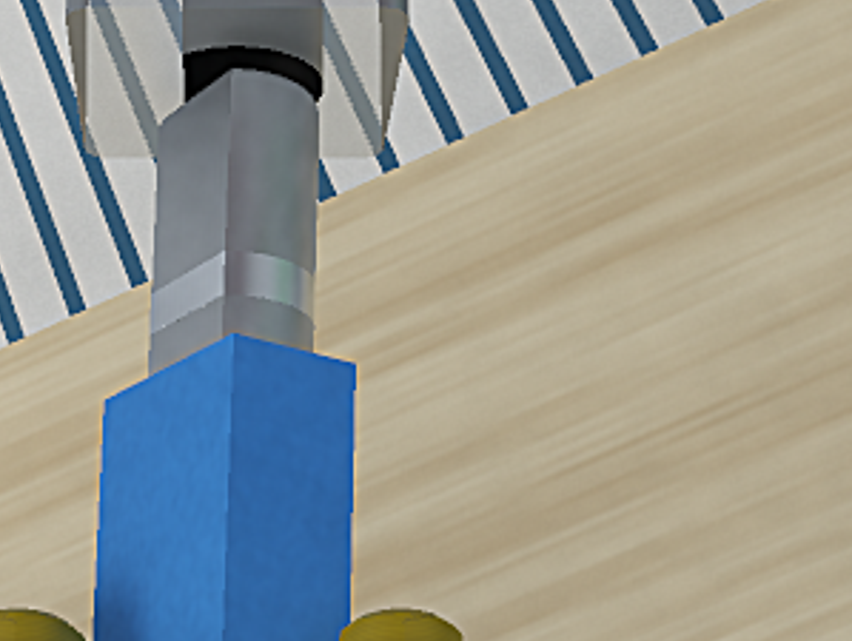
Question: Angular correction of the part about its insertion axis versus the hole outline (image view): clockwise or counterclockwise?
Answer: counterclockwise

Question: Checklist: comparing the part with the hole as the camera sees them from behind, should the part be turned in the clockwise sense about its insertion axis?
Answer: No

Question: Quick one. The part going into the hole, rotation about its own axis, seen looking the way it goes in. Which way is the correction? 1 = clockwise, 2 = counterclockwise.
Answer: 2

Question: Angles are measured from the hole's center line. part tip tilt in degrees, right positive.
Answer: 2
